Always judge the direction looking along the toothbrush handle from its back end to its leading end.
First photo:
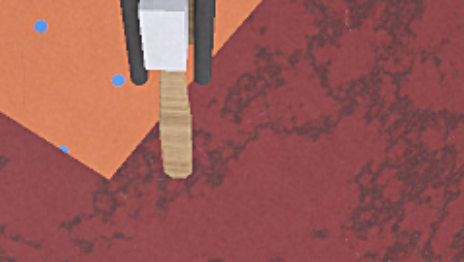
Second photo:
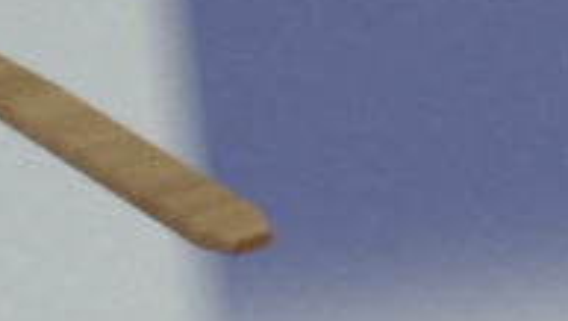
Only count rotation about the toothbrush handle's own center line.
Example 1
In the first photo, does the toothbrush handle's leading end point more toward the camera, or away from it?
Away
